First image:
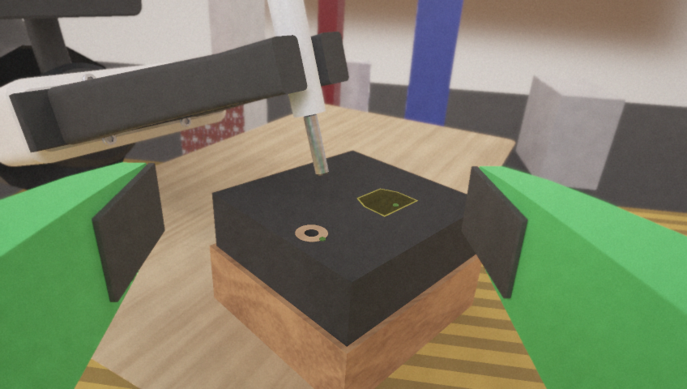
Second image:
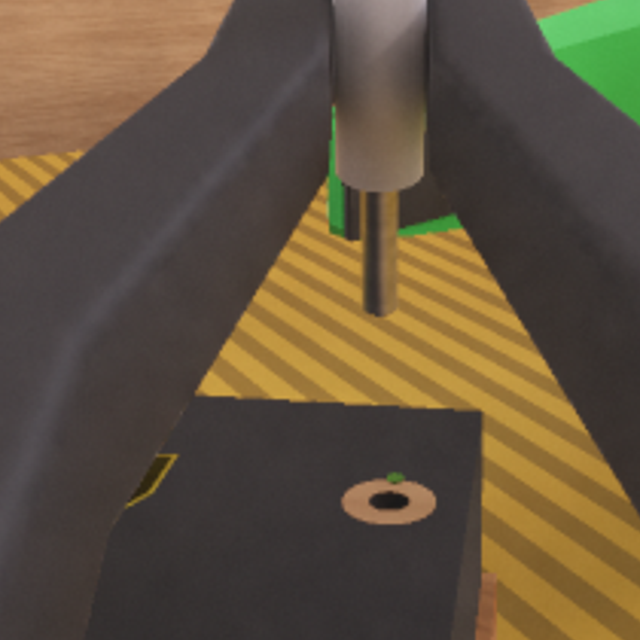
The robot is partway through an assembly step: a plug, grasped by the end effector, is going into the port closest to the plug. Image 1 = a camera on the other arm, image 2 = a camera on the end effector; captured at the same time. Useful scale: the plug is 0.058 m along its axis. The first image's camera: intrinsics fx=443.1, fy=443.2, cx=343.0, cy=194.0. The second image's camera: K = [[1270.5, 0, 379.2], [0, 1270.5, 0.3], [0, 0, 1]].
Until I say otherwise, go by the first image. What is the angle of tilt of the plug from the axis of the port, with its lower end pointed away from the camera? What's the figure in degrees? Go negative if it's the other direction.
-11
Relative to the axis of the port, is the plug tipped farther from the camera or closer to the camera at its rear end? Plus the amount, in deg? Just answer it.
farther, 11°
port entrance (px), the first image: (311, 233)
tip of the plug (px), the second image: (379, 310)
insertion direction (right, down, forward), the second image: [0.00, 1.00, 0.09]
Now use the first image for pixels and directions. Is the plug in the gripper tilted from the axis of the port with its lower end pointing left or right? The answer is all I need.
right
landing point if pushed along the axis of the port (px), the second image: (379, 489)
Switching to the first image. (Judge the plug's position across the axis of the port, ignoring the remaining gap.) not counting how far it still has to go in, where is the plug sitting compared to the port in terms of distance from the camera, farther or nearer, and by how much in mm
nearer, 0.9 mm
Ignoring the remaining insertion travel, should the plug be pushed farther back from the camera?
Yes.
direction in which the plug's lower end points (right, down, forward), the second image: [0.00, 0.92, 0.38]
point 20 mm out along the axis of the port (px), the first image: (313, 175)
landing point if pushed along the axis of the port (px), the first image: (320, 234)
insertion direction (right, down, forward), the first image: [-0.05, 0.90, 0.43]
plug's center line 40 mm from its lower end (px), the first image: (292, 33)
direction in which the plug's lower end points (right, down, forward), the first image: [0.19, 0.95, 0.25]
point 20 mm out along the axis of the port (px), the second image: (389, 325)
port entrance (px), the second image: (389, 501)
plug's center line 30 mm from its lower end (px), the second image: (379, 67)
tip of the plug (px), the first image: (322, 174)
